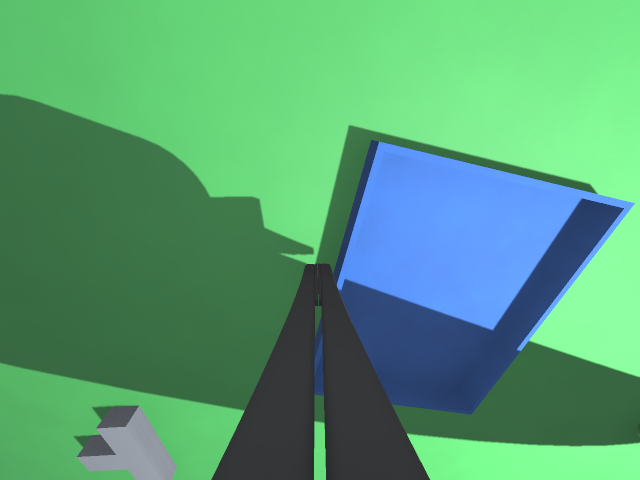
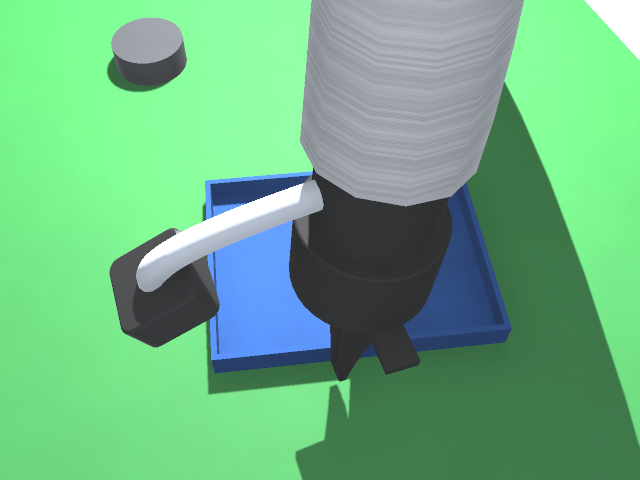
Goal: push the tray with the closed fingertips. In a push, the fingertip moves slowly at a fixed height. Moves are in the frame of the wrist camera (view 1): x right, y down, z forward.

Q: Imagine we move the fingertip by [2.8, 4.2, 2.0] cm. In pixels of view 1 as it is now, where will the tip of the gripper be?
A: [355, 319]

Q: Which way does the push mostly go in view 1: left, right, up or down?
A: down

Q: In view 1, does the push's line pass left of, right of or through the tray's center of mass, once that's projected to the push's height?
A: Left of it

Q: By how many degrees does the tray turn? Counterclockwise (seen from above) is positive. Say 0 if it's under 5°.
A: 16
